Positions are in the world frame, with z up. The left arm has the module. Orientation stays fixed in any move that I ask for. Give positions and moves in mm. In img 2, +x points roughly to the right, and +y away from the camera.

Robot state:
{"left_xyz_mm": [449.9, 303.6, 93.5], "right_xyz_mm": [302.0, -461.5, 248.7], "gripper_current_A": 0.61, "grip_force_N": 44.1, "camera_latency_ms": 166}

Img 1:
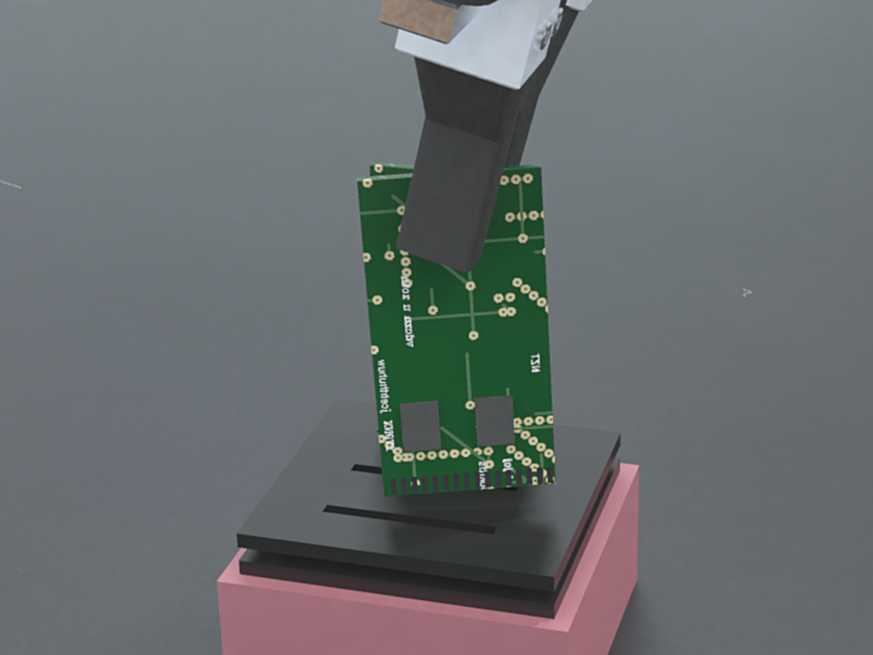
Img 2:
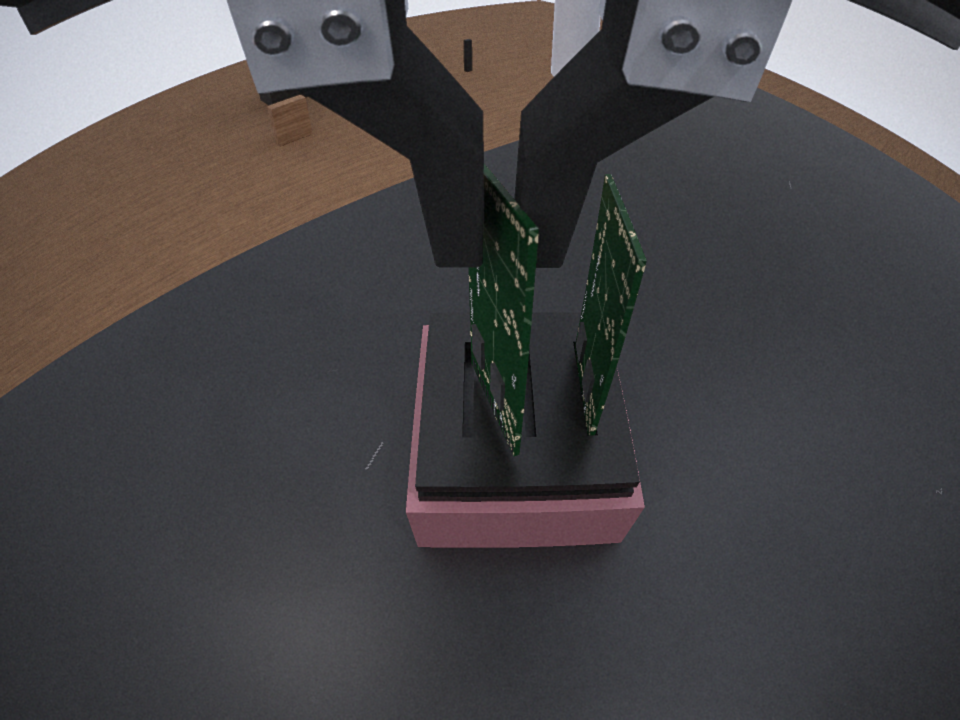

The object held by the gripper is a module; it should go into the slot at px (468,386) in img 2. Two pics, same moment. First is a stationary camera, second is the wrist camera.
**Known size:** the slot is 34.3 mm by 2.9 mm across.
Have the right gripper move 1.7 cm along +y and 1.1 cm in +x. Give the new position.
[313.0, -444.5, 248.7]
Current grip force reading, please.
44.1 N
